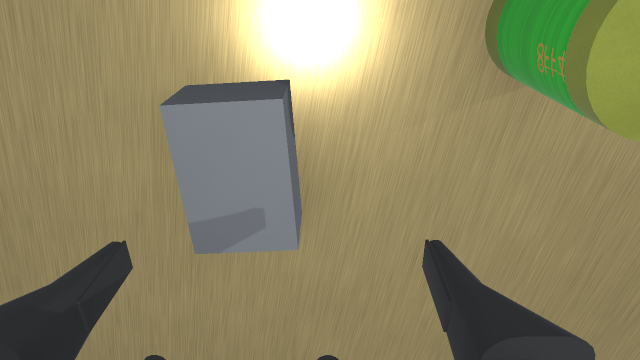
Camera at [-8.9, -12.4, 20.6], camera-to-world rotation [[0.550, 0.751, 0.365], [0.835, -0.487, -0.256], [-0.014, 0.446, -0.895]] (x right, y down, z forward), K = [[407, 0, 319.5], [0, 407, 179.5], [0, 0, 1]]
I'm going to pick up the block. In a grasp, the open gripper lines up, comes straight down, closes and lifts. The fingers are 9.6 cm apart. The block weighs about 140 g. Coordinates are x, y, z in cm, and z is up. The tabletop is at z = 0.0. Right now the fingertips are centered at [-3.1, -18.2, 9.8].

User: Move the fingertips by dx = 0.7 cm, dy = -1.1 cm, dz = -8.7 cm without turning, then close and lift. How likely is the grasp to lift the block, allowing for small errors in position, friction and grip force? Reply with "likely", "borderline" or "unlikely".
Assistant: borderline
